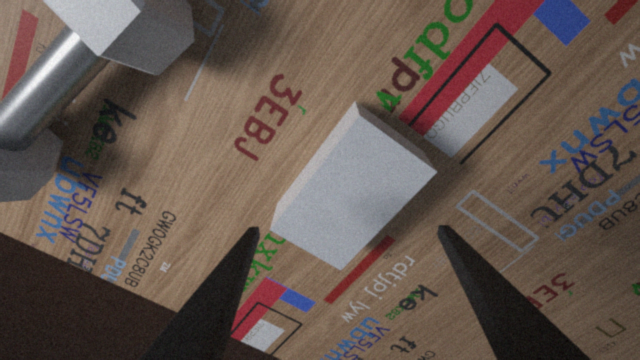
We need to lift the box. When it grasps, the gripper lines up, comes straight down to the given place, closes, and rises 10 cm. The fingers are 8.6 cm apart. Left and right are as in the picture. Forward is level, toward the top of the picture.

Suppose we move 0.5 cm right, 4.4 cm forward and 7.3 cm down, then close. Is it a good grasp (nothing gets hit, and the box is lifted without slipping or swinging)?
No.

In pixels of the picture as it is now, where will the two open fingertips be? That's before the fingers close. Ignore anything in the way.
(284, 104) and (422, 101)

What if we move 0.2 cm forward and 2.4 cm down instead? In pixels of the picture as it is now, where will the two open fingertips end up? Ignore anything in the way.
(267, 202) and (425, 200)

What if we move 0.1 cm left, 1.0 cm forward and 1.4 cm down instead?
(261, 199) and (430, 197)

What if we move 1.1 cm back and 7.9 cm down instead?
(282, 178) and (401, 176)

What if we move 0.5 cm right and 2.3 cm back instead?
(273, 268) and (440, 267)

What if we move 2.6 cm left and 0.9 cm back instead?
(208, 245) and (380, 244)

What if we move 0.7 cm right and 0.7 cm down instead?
(276, 223) and (447, 221)

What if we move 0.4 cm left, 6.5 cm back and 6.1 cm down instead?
(276, 254) and (392, 254)

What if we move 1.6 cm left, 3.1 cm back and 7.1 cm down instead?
(260, 208) and (379, 206)
